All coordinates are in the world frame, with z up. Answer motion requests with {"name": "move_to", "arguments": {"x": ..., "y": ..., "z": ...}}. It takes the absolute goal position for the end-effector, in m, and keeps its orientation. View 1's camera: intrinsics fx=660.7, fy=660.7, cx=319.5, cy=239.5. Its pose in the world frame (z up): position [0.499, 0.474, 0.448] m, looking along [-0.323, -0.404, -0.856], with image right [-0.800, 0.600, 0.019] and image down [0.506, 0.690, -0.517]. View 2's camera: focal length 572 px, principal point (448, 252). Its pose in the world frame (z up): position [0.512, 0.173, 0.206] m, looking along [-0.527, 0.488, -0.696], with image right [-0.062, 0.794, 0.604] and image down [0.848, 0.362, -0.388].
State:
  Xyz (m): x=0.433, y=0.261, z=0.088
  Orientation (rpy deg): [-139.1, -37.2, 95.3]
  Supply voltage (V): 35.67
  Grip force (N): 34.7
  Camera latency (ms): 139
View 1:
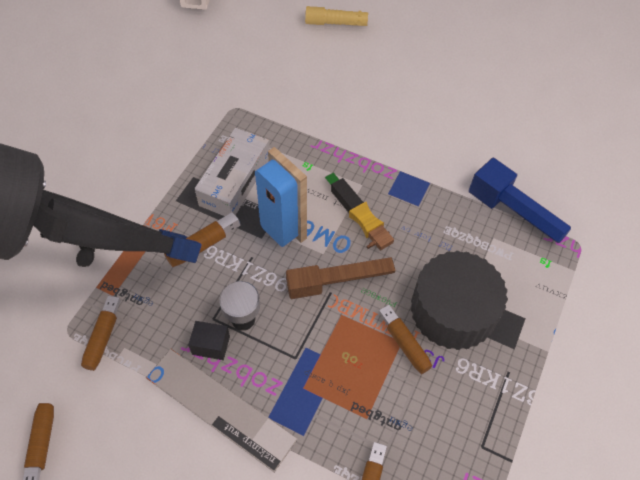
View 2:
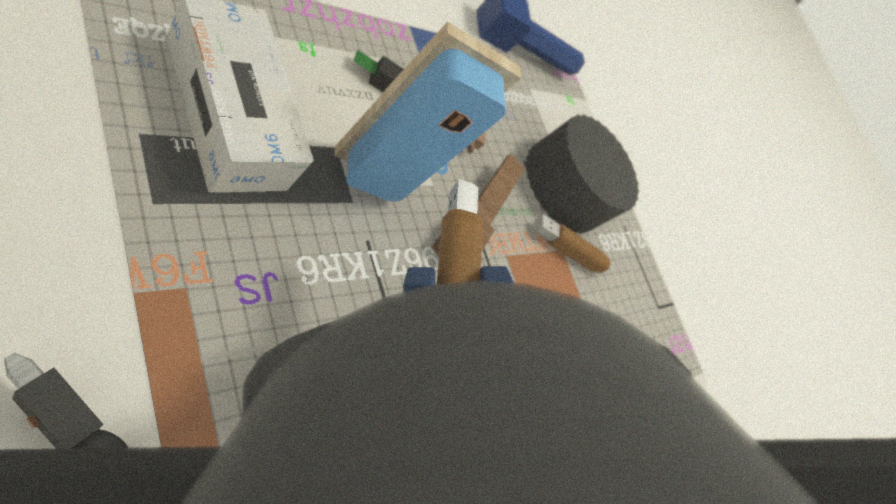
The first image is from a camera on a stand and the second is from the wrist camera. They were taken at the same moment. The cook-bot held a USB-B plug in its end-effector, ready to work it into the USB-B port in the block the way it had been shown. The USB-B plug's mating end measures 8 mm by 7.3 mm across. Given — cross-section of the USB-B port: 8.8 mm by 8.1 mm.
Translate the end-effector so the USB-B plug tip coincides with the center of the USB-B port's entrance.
{"name": "move_to", "arguments": {"x": 0.404, "y": 0.258, "z": 0.086}}
